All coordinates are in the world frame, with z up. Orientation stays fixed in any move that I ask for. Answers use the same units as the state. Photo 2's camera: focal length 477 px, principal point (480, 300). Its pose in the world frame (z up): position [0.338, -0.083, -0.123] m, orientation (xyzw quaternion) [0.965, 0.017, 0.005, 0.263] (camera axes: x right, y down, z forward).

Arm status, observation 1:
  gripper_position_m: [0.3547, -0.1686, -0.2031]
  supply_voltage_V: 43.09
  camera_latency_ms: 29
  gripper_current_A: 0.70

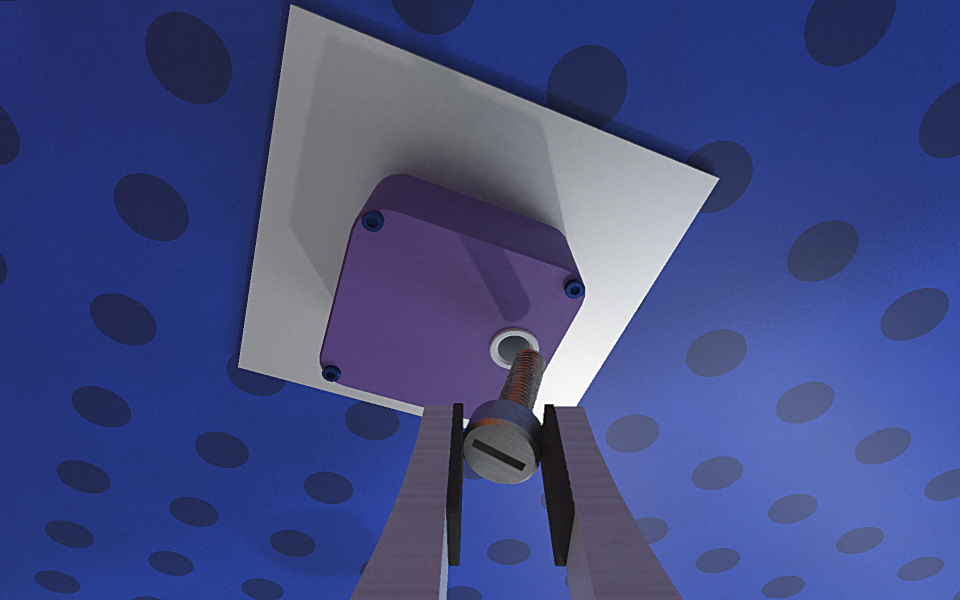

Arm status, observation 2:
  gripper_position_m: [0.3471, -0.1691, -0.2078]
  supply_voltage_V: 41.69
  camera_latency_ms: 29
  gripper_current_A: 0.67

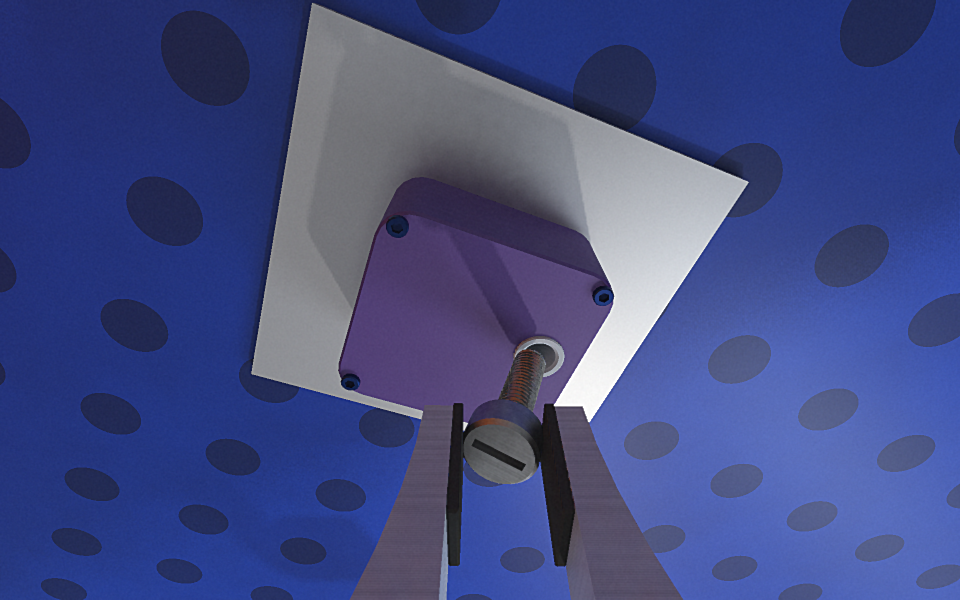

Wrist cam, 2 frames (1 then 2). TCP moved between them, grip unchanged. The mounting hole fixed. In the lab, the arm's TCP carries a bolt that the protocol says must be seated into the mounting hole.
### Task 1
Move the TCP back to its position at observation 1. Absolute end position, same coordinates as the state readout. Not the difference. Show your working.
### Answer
Now at [0.3471, -0.1691, -0.2078]
Move by [0.0076, 0.0005, 0.0047]
x: 0.3471 + 0.0076 = 0.3547
y: -0.1691 + 0.0005 = -0.1686
z: -0.2078 + 0.0047 = -0.2031
Final answer: [0.3547, -0.1686, -0.2031]

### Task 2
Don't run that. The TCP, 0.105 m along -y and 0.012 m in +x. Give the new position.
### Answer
[0.3591, -0.2741, -0.2078]
